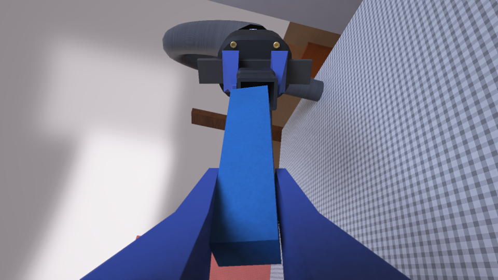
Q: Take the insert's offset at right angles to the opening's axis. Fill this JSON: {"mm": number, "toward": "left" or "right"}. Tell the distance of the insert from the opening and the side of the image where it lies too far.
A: {"mm": 3.7, "toward": "left"}

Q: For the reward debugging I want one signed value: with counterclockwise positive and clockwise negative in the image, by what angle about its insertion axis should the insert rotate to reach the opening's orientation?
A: -8°

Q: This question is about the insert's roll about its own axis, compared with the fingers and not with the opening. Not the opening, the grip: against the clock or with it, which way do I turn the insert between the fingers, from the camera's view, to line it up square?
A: with

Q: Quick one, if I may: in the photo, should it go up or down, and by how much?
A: Down, 2.1 mm

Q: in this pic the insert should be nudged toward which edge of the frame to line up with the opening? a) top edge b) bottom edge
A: b

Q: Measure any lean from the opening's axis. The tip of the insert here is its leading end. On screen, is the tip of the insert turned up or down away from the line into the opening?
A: up
